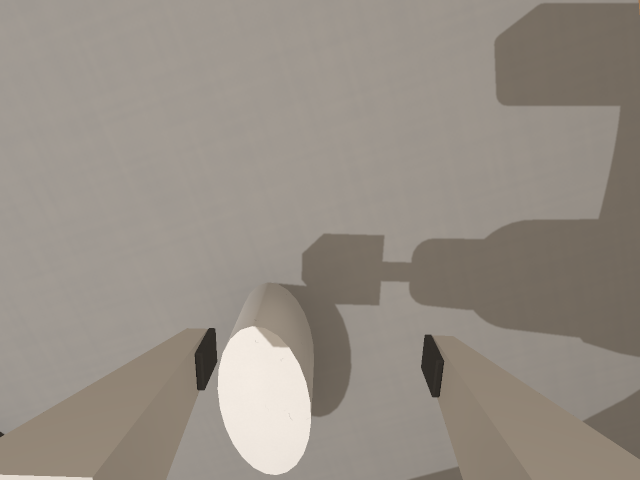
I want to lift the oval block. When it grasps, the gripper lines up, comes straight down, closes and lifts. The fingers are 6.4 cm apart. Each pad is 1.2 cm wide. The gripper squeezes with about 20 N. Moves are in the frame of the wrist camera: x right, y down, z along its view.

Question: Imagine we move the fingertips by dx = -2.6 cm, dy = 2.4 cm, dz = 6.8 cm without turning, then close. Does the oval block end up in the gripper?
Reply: Yes.
